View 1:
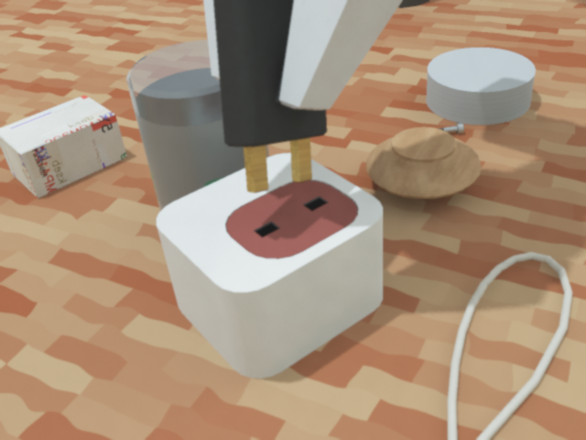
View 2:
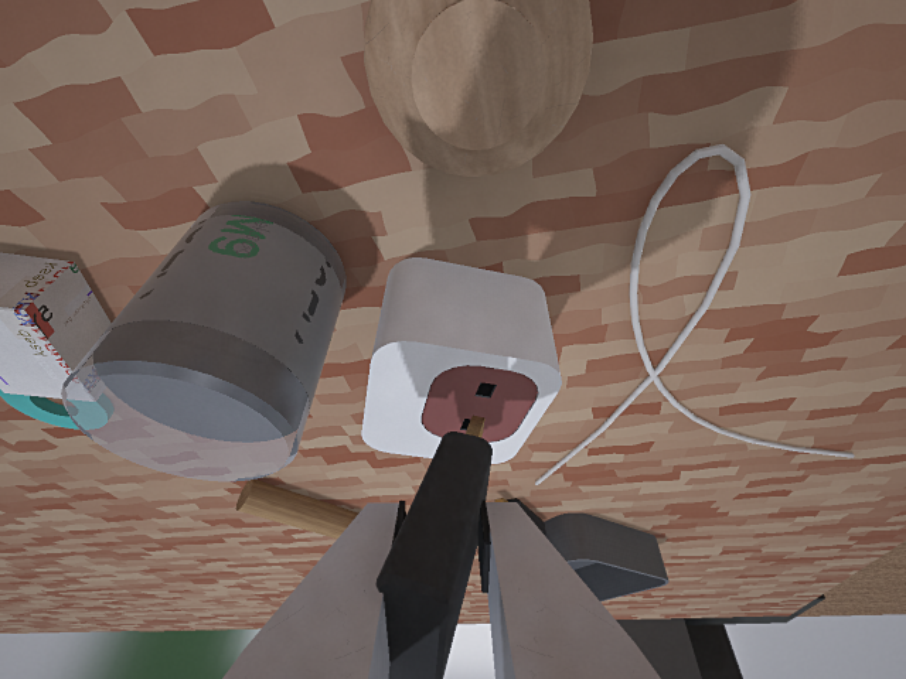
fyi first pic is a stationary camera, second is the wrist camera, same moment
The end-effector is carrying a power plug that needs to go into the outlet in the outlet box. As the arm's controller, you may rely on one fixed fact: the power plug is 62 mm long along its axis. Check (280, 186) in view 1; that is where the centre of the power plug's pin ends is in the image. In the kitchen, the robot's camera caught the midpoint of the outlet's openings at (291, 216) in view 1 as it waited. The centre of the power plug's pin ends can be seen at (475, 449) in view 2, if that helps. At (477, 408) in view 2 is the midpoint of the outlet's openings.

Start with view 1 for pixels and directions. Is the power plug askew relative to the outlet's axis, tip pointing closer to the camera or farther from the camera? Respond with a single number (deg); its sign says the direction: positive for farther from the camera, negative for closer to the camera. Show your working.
If it were straight, the power plug would be seen about 56° from end-on
It's seen about 80° from end-on
Its tail end leans 80 - 56 = 24° farther from the camera, so its tip points closer to the camera
Answer: -24
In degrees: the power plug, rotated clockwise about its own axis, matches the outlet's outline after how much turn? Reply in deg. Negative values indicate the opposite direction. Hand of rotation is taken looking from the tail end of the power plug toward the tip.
12
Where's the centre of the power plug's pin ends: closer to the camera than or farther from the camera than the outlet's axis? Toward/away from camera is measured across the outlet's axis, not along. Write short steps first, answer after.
View 1: tip at (280, 186), outlet at (291, 216)
View 2: tip at (475, 449), outlet at (477, 408)
Let g be the gap along the axis, d the offset away from view 1's camera, and s the offset to the right in view 1
s ≈ -2.6 mm
In view 1 it looks 10.6 mm out along the axis: 0.8 g + 0.6 d = 10.6
In view 2 it looks 13.5 mm out along the axis: 0.83 g - 0.42 d - 0.37 s = 13.5
Solving: g = 14.4 mm, d = -1.5 mm
Answer: Closer
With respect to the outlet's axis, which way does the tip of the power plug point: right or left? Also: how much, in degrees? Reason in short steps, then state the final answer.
Tip at (280, 186)
50 mm back along its center line: (271, 35)
If it were straight, that would be at (264, 47)
The difference has a component of 8.5 px right
At about 3.21 px/mm, that's 8.5 / 3.21 = 2.6 mm
Its tail end leans asin(2.6 / 50) = 3° that way, so its tip points left
Answer: 3 degrees left
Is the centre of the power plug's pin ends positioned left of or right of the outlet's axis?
Left
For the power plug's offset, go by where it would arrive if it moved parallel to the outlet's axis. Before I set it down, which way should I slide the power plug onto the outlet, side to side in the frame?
Right
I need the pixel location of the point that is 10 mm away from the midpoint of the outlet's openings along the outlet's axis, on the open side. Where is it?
(289, 193)
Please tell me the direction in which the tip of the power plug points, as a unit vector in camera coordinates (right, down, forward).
[0.06, 0.97, 0.22]
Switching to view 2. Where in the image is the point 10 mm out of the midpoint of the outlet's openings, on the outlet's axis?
(477, 433)
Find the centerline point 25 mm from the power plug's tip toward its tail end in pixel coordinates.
(455, 506)
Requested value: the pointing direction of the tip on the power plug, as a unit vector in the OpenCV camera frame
[0.27, -0.43, 0.86]
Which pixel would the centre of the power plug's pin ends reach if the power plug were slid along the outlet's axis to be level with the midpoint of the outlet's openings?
(474, 413)
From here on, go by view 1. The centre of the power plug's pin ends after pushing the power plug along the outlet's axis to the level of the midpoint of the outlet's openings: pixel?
(284, 219)
